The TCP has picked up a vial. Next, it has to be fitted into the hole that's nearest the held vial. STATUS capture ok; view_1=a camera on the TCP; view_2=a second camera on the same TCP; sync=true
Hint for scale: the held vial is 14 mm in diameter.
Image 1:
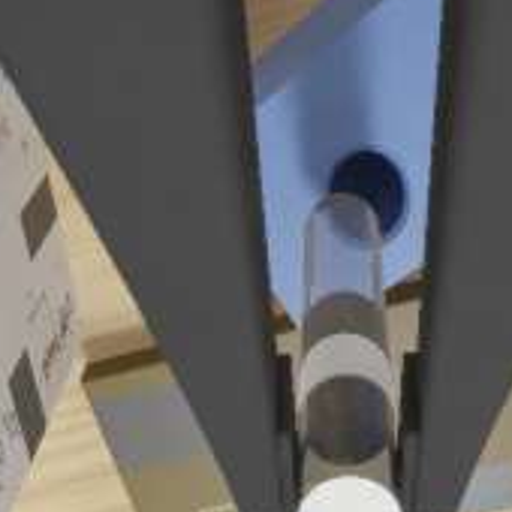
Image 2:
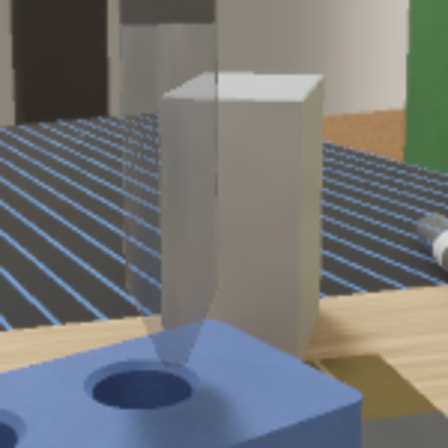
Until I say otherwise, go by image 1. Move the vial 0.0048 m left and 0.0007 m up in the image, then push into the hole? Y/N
No. That move goes the wrong way. Tilt the vial's tail end 5° up in the image, pivoting on its leading end. Shift the vial 0.0048 m right and 0.0007 m up in the image. Then push it straight in.
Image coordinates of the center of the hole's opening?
[366, 199]
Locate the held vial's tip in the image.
[341, 207]
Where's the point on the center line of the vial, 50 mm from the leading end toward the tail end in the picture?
[344, 335]
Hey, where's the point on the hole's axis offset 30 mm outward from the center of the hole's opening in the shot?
[370, 251]
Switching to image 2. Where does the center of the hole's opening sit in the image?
[142, 383]
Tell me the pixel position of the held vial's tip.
[174, 364]
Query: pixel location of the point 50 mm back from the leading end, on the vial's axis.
[168, 27]
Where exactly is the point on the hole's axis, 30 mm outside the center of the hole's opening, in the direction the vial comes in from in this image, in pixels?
[138, 187]
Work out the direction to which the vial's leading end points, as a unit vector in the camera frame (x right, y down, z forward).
[0.02, 0.99, 0.10]
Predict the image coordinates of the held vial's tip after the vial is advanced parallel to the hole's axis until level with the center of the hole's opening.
[174, 380]
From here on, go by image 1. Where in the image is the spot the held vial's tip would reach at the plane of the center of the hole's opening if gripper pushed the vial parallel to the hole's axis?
[341, 203]
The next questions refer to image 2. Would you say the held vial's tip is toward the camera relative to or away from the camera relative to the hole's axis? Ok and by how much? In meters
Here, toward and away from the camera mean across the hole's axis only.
Away, 0.0006 m
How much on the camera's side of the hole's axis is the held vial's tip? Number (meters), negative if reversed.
-0.0006
